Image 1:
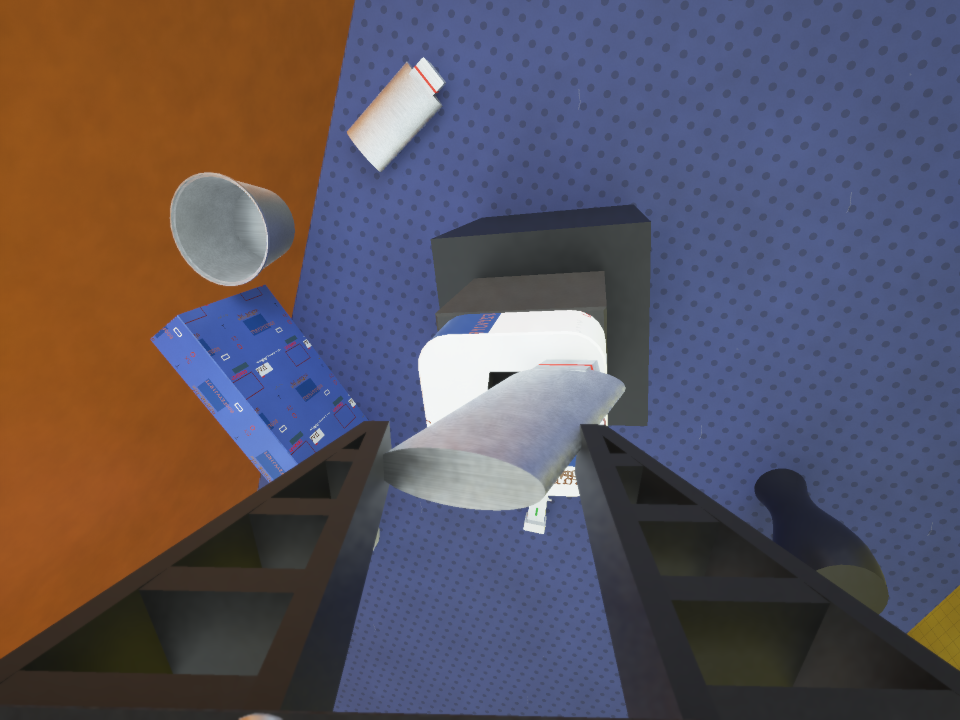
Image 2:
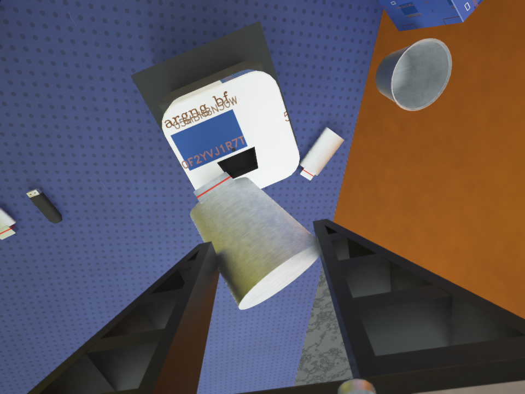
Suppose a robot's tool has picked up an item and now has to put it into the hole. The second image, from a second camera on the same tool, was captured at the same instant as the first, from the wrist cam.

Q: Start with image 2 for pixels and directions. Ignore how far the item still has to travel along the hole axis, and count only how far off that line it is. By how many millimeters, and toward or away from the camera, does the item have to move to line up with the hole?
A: 9 mm toward the camera.

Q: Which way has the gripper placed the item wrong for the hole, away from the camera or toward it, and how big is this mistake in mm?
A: Away from the camera, 9 mm.

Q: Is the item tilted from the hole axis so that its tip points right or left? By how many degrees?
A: left, 16°

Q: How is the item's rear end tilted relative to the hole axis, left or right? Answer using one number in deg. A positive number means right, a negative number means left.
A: +16

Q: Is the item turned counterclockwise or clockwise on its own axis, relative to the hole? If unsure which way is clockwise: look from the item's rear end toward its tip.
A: counterclockwise

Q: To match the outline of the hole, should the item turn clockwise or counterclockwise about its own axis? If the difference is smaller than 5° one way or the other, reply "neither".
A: neither

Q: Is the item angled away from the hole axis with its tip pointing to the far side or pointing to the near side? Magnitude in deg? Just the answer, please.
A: near side, 4°

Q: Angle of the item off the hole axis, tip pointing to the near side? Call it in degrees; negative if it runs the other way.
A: +4

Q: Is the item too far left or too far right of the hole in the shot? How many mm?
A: Left, 16 mm

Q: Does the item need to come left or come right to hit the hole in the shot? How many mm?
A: Right, 16 mm
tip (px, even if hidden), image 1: (573, 376)
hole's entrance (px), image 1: (516, 389)
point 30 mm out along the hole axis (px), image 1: (499, 436)
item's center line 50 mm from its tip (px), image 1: (500, 437)
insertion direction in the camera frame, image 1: [0.22, -0.35, 0.91]
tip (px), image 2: (213, 188)
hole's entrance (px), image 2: (240, 164)
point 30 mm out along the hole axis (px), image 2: (249, 188)
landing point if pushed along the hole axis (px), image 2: (213, 186)
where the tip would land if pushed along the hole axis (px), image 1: (573, 372)

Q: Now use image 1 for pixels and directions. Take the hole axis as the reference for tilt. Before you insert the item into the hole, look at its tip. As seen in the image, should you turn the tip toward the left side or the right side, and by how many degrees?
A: The left side, 16 degrees

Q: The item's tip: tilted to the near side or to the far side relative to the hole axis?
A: far side
